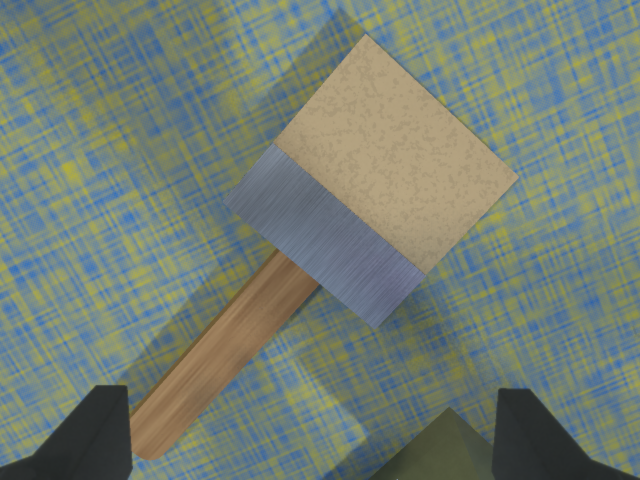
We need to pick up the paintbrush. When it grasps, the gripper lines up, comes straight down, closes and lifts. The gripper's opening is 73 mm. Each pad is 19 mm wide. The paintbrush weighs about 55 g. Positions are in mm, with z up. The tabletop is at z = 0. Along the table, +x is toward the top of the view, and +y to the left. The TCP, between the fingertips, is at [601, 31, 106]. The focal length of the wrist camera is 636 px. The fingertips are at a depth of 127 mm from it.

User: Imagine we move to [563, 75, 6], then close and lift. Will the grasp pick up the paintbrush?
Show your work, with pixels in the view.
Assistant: Open fingertips: [95, 381] and [294, 382]
Their height above the table: 6 mm
Way in: clear.
The fingers overlap it by 6 mm from their tips.
Width at the pads: 38 mm
Once gripped, the pads press on it head-on.
Weight: about 55 g
Center of mass: [318, 242], 70 mm horizontally from the middle of where it's gripped
The pads can hold that.
Answer: Yes
